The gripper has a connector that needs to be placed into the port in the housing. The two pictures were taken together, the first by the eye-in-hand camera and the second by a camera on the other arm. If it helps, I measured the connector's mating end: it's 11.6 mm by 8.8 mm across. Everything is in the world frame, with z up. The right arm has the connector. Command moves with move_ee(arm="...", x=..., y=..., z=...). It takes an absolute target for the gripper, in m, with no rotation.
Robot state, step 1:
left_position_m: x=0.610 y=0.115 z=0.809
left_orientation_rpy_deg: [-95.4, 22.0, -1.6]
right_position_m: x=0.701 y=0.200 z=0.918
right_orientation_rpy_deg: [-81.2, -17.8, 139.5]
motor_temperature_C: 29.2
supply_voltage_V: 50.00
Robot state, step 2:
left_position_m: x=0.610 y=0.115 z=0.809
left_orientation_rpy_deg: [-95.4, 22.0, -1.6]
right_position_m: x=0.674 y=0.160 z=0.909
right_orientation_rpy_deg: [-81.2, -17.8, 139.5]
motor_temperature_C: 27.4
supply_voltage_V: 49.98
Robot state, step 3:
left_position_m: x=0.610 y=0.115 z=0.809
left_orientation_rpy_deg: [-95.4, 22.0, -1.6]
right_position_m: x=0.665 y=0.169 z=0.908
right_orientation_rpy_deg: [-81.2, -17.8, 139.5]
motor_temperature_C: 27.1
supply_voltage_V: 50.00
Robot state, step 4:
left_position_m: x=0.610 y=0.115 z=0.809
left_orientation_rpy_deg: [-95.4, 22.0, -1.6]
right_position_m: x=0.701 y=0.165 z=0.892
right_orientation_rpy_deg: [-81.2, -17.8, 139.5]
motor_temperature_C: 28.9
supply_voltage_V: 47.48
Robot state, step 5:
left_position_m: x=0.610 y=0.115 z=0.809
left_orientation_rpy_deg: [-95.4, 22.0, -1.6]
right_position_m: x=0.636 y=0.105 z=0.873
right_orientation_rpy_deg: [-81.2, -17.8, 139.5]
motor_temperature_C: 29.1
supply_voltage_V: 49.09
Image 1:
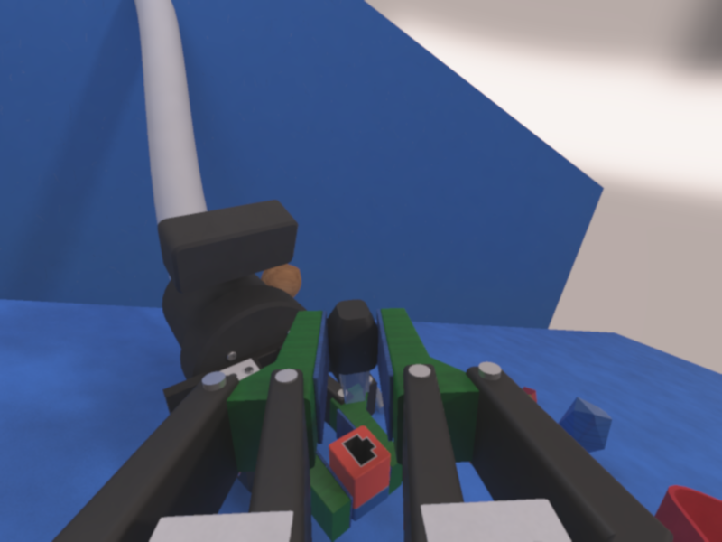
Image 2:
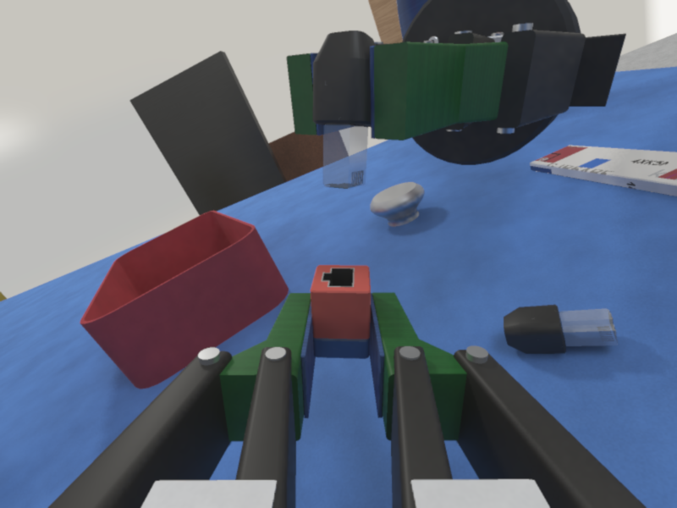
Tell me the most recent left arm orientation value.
[-95.4, 22.0, -1.6]
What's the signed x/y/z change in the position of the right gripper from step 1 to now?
x=-0.065 y=-0.095 z=-0.045
